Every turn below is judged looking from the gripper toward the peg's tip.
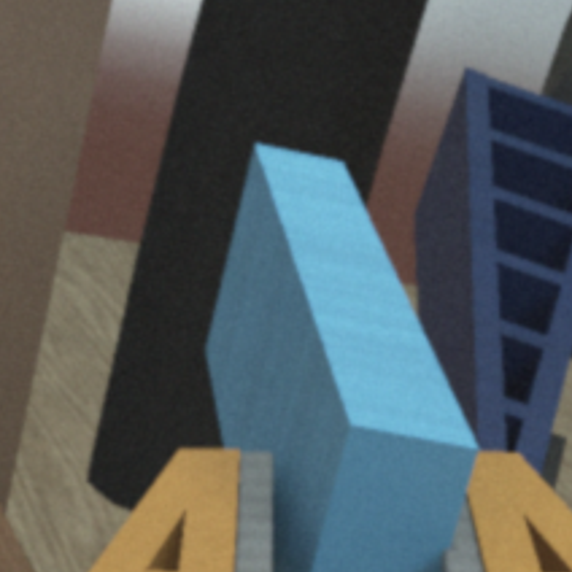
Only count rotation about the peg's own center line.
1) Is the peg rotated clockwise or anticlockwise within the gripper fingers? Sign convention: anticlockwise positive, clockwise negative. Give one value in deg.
-13
